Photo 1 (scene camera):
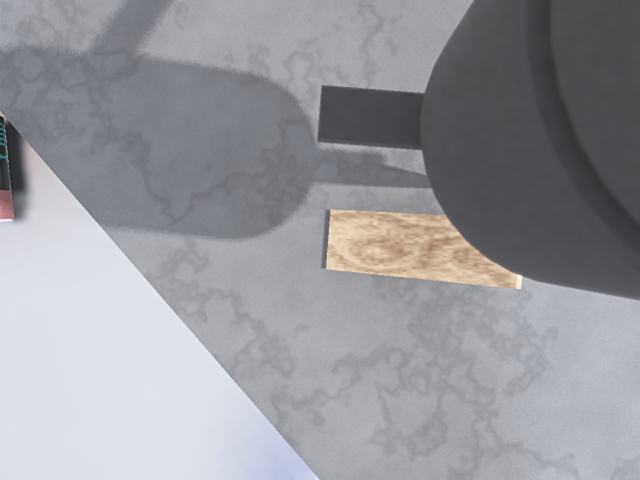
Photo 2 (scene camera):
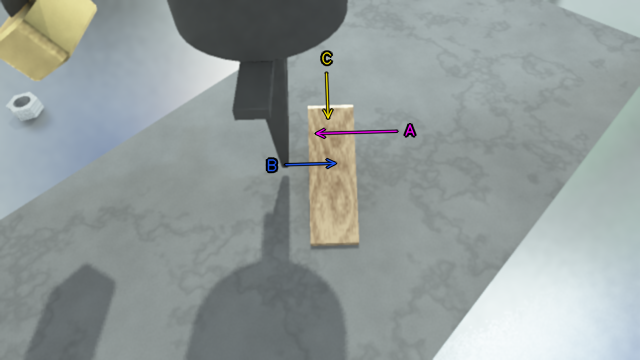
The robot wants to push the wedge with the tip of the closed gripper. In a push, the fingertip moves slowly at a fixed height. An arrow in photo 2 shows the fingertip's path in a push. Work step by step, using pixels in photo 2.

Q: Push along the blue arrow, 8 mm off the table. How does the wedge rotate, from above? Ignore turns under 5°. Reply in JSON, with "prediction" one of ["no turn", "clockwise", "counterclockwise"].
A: Center of mass: (332, 164)
Path: (285, 164) to (335, 163)
Looking along the push, its line passes 5 mm left of the center of mass.
Pushing on the left turns it clockwise.
Answer: {"prediction": "clockwise"}
